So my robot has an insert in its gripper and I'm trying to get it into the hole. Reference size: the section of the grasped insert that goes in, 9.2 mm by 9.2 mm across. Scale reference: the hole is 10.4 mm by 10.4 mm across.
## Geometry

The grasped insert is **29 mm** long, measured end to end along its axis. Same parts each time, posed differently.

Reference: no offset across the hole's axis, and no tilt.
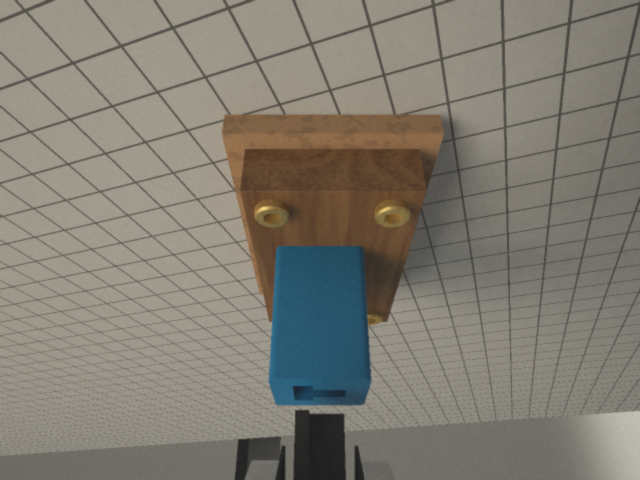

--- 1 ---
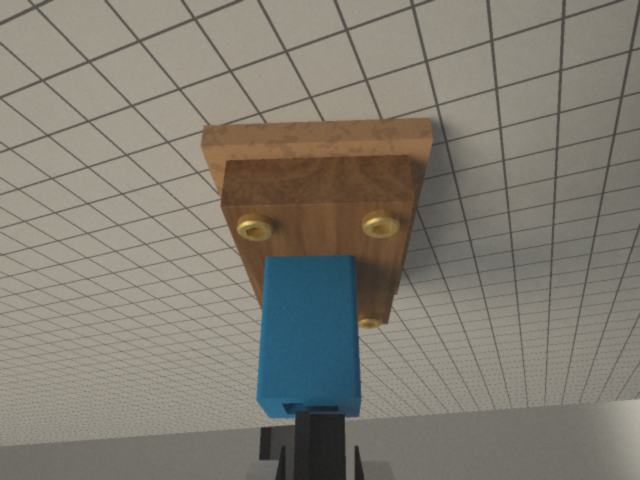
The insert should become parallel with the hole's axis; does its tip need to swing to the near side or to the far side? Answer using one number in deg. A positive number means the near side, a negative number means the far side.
0
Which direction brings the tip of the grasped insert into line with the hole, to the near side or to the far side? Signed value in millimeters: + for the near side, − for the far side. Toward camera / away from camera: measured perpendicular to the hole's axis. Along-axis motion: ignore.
-0.1
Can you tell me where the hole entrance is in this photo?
(311, 408)
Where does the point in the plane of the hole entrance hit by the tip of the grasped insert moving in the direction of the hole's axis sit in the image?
(320, 408)
